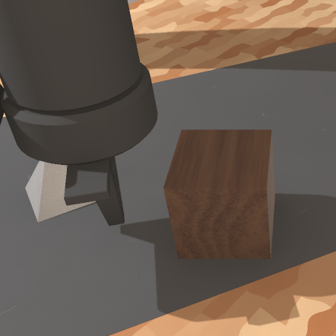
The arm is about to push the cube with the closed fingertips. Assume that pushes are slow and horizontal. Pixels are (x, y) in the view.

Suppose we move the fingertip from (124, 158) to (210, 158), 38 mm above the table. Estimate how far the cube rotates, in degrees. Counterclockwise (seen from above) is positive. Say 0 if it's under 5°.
-22
